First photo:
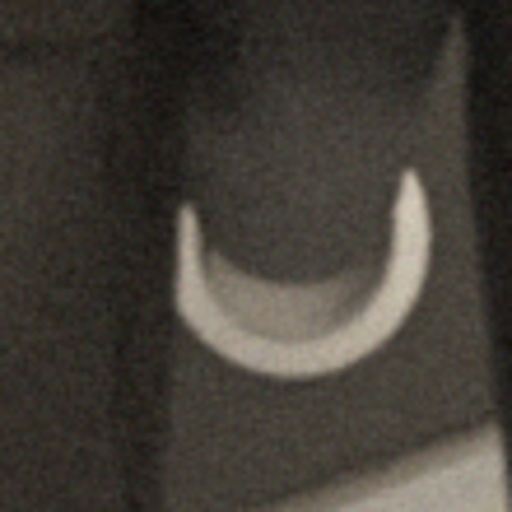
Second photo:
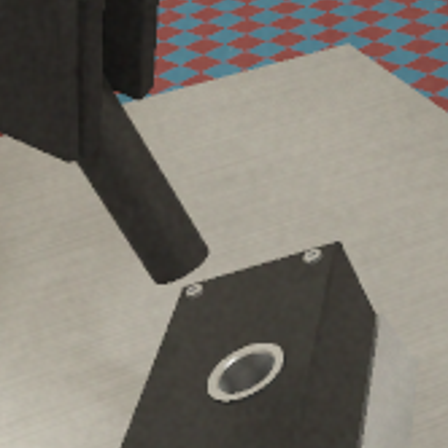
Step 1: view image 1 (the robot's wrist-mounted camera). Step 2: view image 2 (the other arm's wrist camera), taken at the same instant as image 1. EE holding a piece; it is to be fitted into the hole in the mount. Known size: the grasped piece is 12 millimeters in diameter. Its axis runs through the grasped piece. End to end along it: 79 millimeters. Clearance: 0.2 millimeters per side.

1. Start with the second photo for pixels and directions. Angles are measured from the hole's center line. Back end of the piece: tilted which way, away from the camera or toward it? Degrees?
Away from the camera, 3.7°
